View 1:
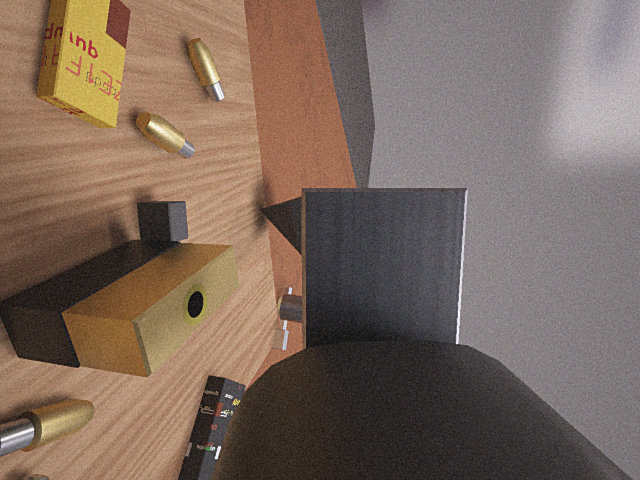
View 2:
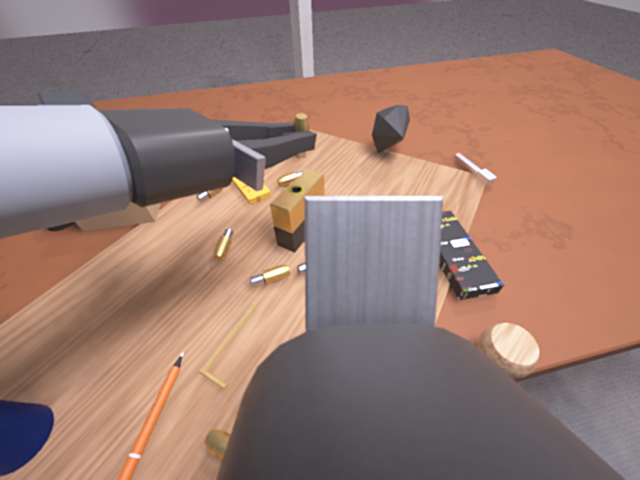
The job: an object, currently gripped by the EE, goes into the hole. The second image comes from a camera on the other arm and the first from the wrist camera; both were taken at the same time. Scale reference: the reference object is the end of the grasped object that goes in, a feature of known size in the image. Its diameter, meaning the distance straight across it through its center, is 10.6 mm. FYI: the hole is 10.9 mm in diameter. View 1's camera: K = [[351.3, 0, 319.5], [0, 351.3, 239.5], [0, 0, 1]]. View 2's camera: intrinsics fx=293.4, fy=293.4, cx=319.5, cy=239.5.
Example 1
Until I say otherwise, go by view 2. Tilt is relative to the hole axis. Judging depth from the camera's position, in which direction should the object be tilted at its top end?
Away from the camera's position

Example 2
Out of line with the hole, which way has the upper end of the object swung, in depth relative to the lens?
Toward the lens

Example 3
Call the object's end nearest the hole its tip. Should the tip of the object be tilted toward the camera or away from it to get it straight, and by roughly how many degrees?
Toward the camera, 2°

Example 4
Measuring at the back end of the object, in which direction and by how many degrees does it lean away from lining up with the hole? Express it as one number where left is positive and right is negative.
-6°

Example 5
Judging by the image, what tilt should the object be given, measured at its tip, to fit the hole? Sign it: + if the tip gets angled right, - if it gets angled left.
6°

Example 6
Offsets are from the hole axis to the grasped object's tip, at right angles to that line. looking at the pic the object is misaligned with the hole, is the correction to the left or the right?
to the left

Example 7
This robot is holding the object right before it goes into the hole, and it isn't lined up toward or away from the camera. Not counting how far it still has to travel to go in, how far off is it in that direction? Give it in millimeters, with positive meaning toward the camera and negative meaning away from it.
-5.2 mm

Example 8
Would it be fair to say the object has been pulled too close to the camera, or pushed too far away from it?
pushed

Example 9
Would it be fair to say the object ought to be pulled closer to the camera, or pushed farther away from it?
pulled
